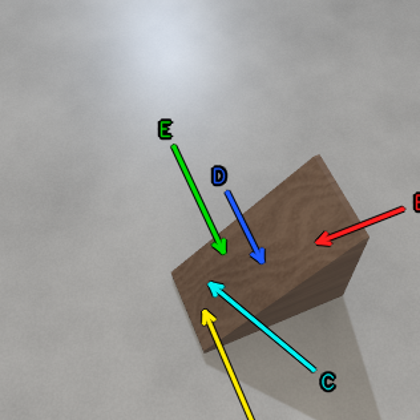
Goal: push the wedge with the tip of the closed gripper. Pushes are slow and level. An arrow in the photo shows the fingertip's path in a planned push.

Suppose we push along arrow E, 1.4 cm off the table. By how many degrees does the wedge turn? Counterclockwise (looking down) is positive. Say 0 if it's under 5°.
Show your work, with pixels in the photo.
The push goes from (173, 146) to (223, 252).
In the photo, it goes mostly down.
The center of mass is at (279, 259).
The push's line passes left of the center of mass.
Pushing down, left of the center of mass, turns it counterclockwise.
Answer: 19
